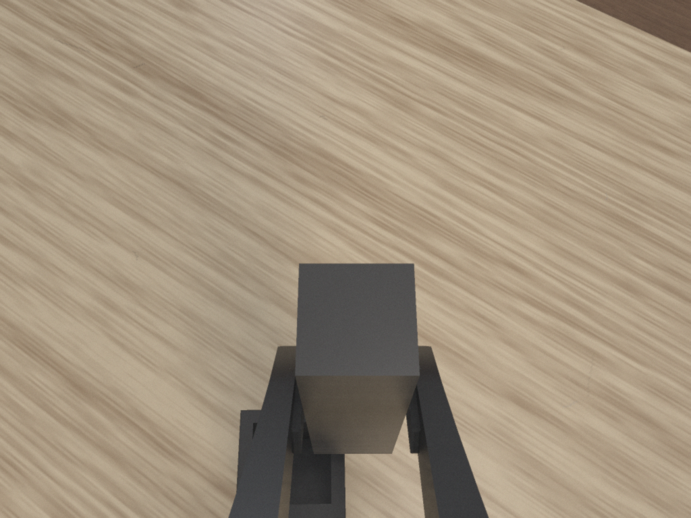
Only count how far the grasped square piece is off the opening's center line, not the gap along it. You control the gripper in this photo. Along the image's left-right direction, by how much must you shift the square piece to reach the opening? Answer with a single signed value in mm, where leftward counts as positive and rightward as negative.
+20.1 mm
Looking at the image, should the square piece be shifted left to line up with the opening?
Yes
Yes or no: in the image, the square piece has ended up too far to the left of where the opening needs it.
No
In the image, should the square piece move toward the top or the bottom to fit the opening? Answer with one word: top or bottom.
bottom
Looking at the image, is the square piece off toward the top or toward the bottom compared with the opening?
It's off toward the top of the image.
